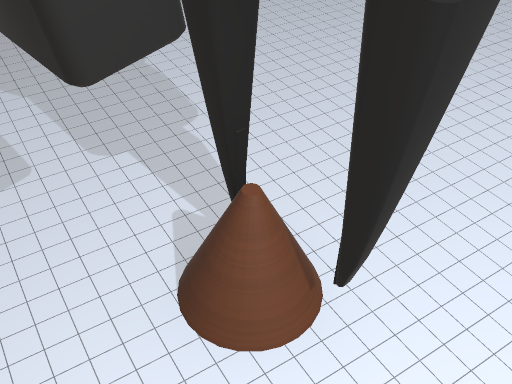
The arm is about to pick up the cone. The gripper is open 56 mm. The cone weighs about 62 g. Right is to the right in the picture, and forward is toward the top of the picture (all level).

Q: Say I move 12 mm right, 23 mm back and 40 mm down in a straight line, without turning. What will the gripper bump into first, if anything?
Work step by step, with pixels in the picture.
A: Path of the gripper's tip: [286, 241] to [310, 343]
Height above the table: 26 mm to -14 mm
After 6 mm, a finger hits the cone at [240, 220].
Answer: The cone
